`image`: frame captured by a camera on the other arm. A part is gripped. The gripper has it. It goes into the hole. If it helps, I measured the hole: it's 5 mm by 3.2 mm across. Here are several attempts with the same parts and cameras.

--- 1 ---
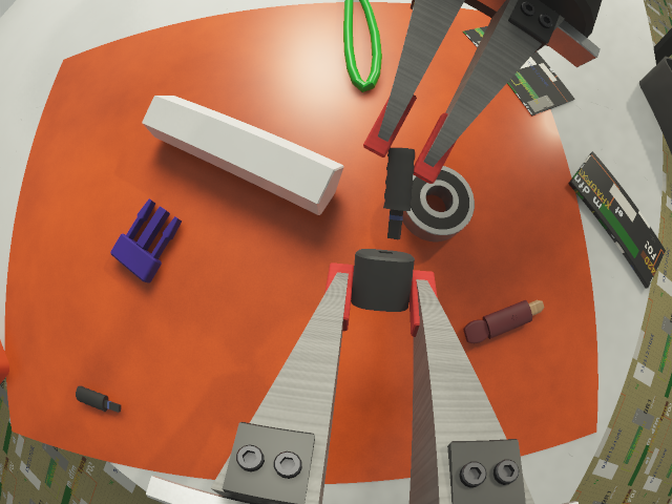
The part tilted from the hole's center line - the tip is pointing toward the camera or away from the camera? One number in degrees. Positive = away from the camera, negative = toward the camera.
0
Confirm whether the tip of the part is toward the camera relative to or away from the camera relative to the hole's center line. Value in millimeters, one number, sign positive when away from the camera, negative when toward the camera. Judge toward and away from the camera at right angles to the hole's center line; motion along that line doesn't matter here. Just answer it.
6.0

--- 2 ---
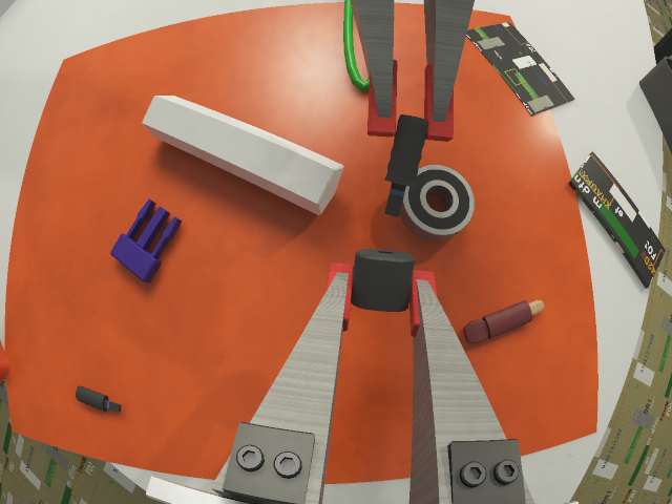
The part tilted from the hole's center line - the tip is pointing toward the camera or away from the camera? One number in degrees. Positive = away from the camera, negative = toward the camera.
3
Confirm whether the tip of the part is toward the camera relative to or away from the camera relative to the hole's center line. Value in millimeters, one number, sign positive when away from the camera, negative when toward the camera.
-6.3
